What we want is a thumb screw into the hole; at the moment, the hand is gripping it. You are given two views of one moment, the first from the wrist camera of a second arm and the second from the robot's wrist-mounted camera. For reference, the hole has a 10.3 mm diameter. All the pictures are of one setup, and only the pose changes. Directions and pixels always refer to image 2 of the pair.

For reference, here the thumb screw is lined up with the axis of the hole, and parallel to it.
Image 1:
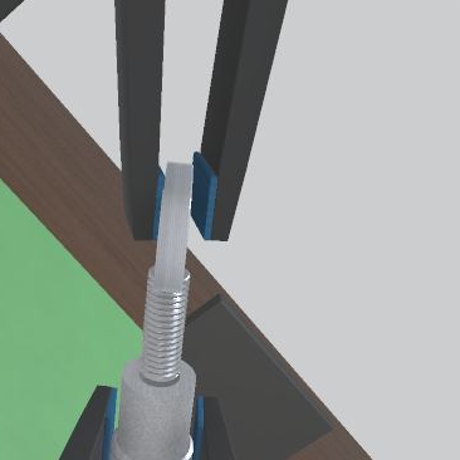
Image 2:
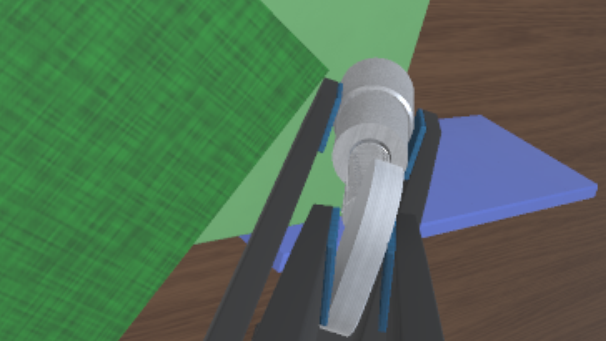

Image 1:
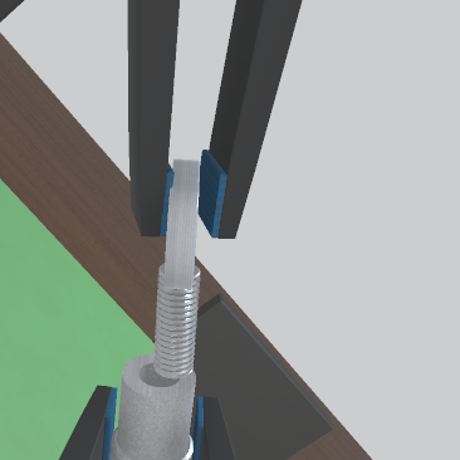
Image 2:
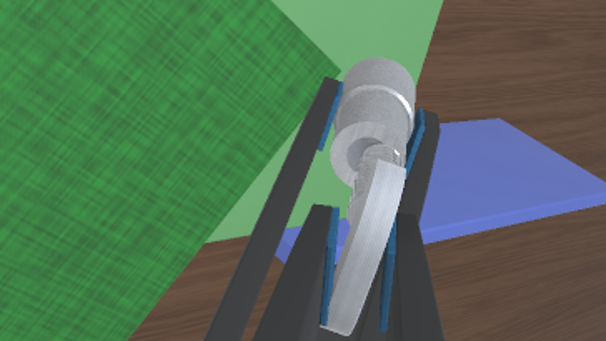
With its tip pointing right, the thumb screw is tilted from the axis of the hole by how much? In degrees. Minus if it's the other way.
2.2
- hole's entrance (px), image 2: (367, 156)
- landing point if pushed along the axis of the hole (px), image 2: (381, 158)

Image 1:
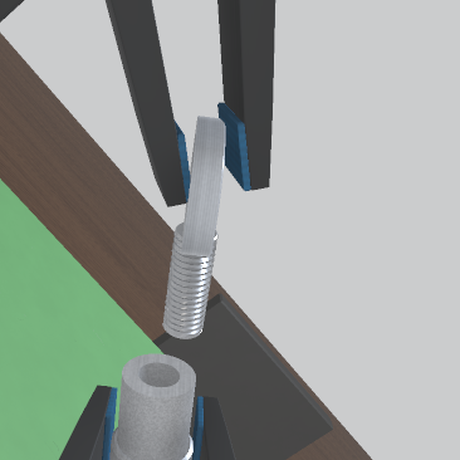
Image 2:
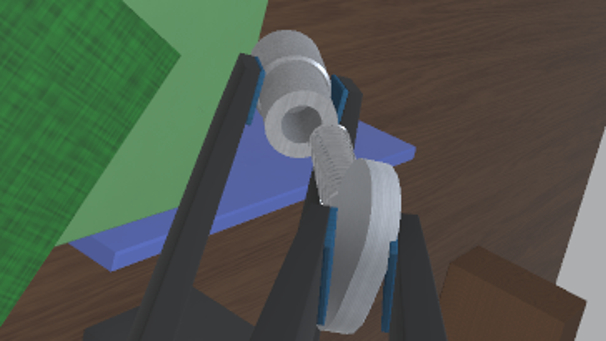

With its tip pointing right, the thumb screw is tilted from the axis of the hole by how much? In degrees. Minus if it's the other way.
2.7
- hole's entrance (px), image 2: (301, 124)
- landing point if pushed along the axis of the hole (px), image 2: (322, 118)
